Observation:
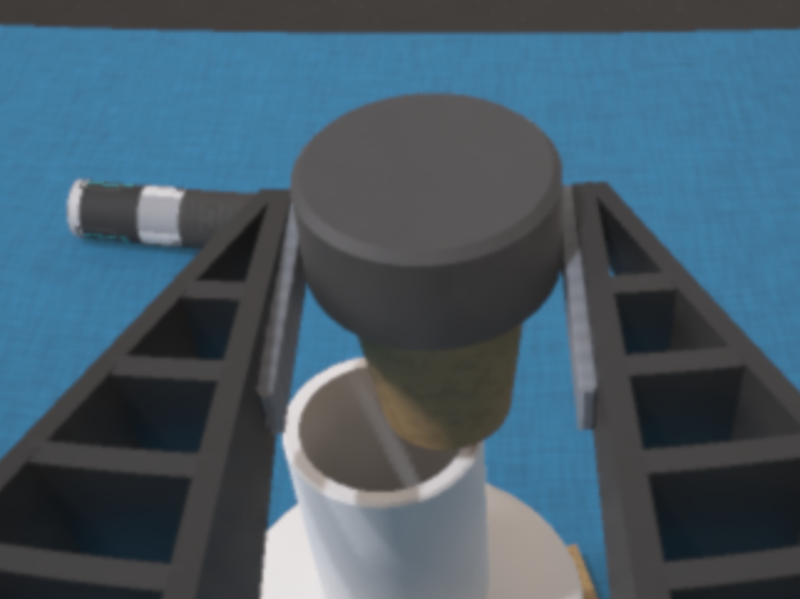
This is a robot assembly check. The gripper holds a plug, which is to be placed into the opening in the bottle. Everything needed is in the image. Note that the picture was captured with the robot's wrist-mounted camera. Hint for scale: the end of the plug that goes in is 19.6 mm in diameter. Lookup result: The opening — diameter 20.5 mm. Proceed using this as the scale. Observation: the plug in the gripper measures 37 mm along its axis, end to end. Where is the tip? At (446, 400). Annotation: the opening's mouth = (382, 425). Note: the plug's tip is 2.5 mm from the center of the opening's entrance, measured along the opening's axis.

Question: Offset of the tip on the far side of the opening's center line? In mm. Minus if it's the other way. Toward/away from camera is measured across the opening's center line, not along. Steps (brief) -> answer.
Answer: Tip at (446, 400), opening at (382, 425)
Gap along the axis ≈ 2.5 mm
Pushed straight in, it lands at (447, 412)
Its miss has a component of 7.4 px farther from the camera
Scale that way ≈ 6.21 px/mm
Offset = 7.4 / 6.21 = 1.2 mm
So: +1.2
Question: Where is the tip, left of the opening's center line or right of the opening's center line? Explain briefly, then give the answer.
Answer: Tip at (446, 400), opening at (382, 425)
Gap along the axis ≈ 2.5 mm
Pushed straight in, it lands at (447, 412)
Its miss has a component of 66.7 px right
Scale that way ≈ 8.25 px/mm
Offset = 66.7 / 8.25 = 8.1 mm
So: Right
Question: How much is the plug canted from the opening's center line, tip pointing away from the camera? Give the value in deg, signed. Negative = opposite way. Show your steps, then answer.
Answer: Tip at (446, 400)
30 mm back along its center line: (429, 217)
If it were straight, that would be at (435, 215)
The difference has a component of 1.6 px closer to the camera
At about 6.22 px/mm, that's 1.6 / 6.22 = 0.3 mm
Its rear end leans asin(0.3 / 30) = 1° that way, so its tip points farther from the camera
So: +1
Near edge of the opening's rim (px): (387, 492)
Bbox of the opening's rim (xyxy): [298, 364, 466, 492]
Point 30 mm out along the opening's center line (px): (359, 246)
